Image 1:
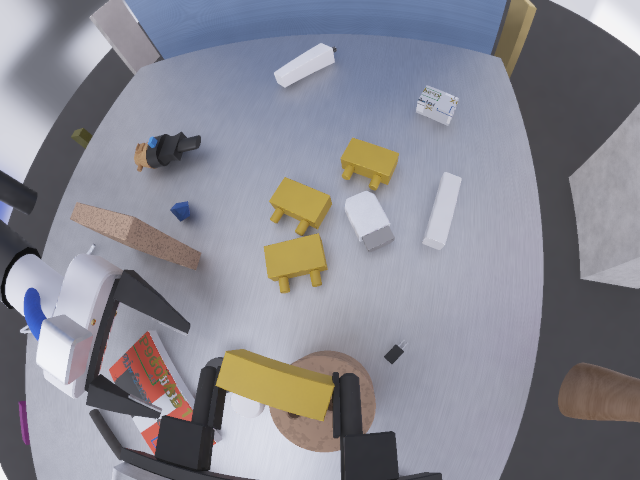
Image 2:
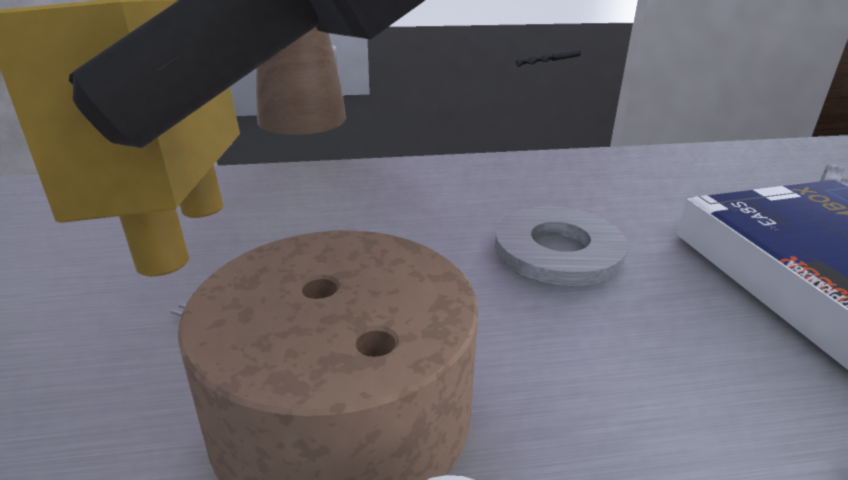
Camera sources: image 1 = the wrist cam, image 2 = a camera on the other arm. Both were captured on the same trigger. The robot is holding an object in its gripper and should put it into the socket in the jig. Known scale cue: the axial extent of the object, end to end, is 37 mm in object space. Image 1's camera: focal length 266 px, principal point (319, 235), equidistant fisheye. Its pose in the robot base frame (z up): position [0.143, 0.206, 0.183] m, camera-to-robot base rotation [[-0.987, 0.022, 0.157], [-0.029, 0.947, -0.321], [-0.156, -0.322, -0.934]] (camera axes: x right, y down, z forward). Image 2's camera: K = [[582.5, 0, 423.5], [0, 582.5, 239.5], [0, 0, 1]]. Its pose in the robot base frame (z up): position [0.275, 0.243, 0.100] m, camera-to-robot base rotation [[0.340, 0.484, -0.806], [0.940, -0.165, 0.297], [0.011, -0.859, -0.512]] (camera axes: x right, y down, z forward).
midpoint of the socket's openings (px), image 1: (312, 409)
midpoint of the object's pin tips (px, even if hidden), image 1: (285, 374)
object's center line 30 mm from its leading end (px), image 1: (275, 384)
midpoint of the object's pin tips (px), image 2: (186, 236)
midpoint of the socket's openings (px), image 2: (345, 311)
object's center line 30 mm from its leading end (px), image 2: (136, 54)
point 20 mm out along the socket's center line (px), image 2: (340, 235)
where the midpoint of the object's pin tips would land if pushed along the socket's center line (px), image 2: (216, 368)
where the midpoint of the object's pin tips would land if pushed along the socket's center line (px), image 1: (298, 366)

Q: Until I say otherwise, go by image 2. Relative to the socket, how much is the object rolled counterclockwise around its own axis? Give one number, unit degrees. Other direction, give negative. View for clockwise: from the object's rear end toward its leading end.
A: -31

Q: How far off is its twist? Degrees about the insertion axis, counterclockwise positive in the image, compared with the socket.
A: -31

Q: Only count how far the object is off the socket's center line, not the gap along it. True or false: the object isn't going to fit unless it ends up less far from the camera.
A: False

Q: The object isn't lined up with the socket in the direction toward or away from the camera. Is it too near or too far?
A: Too near

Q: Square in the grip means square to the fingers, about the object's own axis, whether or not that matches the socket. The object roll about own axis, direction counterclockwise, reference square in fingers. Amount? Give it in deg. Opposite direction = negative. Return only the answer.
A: -16

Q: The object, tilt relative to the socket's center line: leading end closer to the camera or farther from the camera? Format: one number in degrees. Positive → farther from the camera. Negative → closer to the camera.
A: -9

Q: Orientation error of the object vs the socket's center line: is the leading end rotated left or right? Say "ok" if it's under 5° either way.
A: ok

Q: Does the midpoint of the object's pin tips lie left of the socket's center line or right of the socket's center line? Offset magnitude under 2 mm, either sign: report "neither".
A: left

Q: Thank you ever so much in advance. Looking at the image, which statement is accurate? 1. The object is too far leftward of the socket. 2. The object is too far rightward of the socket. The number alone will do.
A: 1

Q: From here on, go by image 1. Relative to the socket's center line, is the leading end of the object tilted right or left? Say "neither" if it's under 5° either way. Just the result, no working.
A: left
